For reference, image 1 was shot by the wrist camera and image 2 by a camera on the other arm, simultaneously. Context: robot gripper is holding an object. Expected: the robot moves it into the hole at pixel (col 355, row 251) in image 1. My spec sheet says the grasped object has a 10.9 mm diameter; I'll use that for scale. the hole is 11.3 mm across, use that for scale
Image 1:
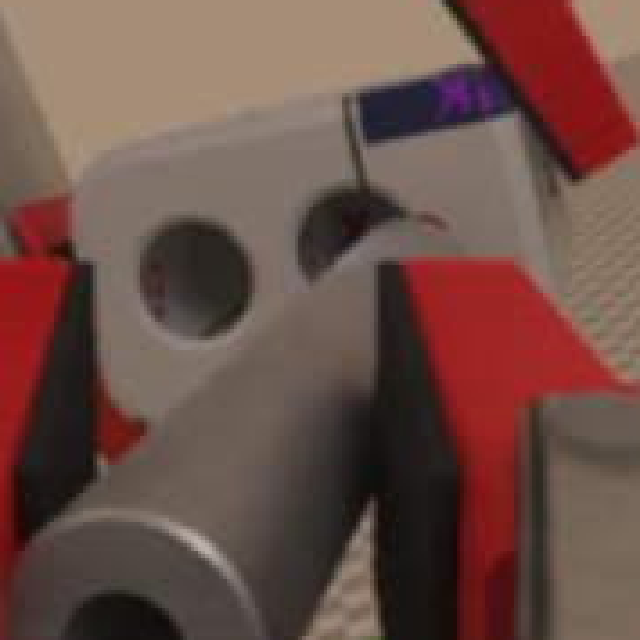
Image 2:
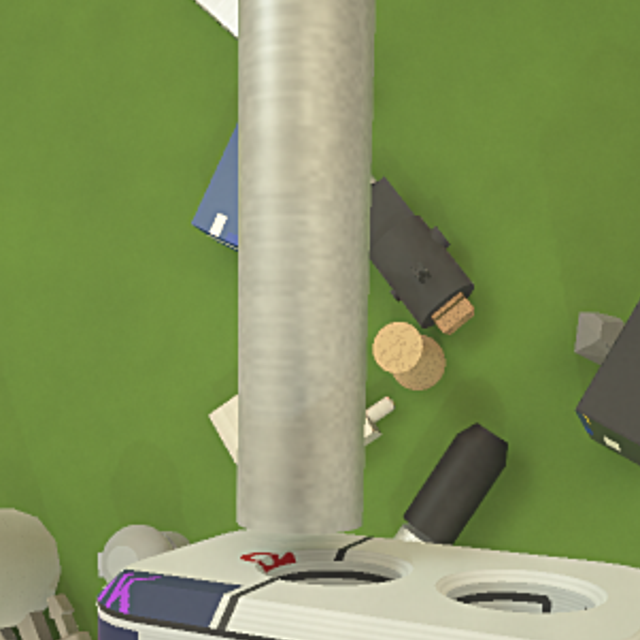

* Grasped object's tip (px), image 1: (410, 279)
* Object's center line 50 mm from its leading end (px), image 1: (299, 425)
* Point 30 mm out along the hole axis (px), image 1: (288, 314)
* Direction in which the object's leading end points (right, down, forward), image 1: [0.28, 0.00, 0.96]
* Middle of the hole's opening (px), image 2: (334, 565)
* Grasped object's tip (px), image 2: (300, 522)
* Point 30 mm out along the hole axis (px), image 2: (342, 186)
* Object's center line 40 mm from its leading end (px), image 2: (307, 29)
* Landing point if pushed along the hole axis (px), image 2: (300, 552)
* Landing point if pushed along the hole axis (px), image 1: (413, 274)
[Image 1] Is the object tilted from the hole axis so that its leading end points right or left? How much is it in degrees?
0 degrees
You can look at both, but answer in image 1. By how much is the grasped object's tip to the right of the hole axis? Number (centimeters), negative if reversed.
0.53
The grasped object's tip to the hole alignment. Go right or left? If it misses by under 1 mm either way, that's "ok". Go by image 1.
Left
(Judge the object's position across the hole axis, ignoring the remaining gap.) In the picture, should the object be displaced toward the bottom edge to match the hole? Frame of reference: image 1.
No
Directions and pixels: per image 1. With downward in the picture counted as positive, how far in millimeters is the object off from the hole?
+1.8 mm
